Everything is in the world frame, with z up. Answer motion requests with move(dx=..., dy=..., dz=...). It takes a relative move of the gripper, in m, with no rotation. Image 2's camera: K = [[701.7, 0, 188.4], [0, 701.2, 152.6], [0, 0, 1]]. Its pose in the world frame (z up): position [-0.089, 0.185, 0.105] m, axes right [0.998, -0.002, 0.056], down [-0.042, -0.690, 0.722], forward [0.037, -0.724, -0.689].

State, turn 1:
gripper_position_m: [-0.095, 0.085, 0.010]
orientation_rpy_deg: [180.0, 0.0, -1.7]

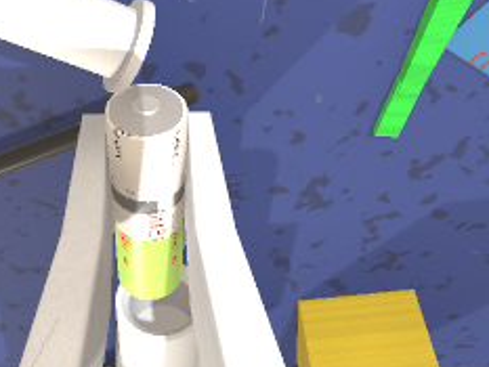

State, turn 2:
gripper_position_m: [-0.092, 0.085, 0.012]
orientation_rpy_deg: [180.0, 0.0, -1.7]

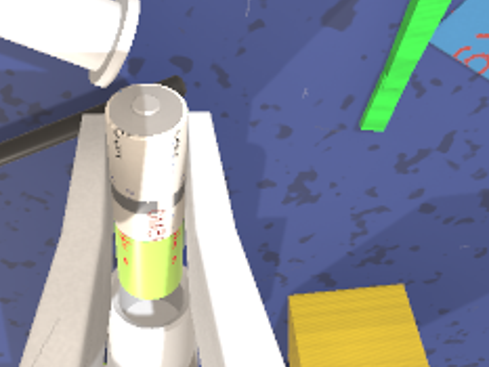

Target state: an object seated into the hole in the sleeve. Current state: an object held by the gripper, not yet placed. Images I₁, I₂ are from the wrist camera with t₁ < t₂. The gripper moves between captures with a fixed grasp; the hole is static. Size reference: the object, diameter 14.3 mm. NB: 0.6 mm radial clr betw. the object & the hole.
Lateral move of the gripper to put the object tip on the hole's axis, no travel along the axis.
move(dx=0.000, dy=0.000, dz=0.000)

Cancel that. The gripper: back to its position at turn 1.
move(dx=-0.003, dy=0.000, dz=-0.002)

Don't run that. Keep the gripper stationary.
move(dx=0.000, dy=0.000, dz=0.000)
